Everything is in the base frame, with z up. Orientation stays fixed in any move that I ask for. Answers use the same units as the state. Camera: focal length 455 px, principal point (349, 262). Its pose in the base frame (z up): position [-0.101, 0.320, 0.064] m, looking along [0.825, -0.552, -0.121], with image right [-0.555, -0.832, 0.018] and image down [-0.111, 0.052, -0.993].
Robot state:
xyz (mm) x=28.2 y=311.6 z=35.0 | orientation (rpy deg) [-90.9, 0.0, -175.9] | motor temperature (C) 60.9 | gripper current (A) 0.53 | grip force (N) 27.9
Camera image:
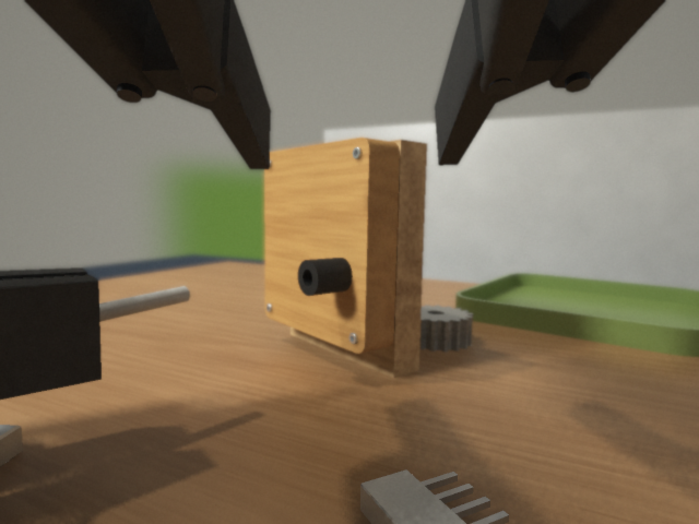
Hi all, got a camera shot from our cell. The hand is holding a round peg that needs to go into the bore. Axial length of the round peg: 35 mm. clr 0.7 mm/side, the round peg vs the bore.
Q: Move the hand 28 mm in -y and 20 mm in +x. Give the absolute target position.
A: x=48.2 y=283.6 z=35.0
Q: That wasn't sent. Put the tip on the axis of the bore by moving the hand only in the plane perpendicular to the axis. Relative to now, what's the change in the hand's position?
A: x=0.0 y=0.0 z=1.0
